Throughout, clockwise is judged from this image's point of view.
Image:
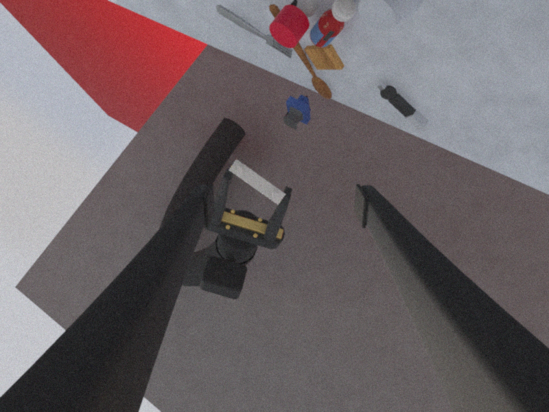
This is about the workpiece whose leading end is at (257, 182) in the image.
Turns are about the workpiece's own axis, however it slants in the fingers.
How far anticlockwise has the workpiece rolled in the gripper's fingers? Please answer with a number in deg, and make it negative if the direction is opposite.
-17.8
